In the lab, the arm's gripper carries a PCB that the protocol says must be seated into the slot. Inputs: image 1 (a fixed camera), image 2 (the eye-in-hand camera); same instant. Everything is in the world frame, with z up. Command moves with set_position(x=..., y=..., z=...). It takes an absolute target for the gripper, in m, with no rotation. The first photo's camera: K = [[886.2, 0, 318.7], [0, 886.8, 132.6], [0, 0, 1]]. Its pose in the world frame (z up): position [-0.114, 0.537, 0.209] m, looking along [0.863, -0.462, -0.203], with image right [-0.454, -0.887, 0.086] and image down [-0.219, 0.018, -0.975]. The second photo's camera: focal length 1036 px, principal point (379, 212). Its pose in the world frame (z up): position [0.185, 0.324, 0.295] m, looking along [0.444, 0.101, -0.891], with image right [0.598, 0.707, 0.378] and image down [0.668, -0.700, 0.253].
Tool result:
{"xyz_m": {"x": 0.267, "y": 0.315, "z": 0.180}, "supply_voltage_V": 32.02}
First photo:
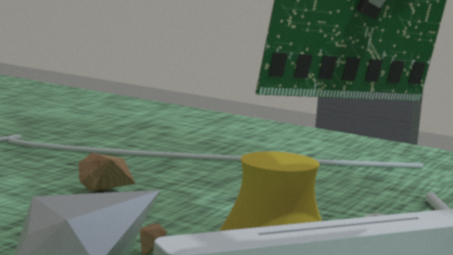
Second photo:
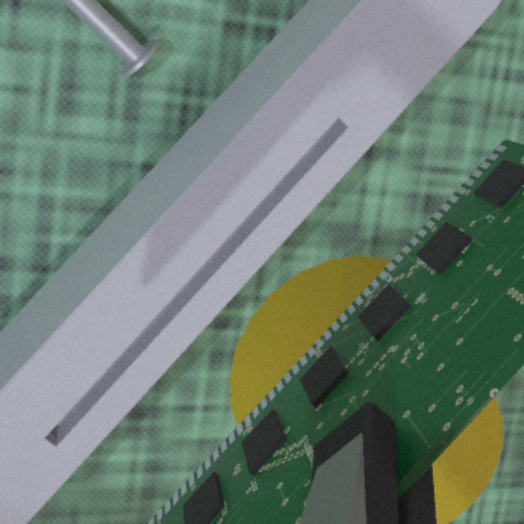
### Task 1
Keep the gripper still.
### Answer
set_position(x=0.267, y=0.315, z=0.180)
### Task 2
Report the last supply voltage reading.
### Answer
32.02 V
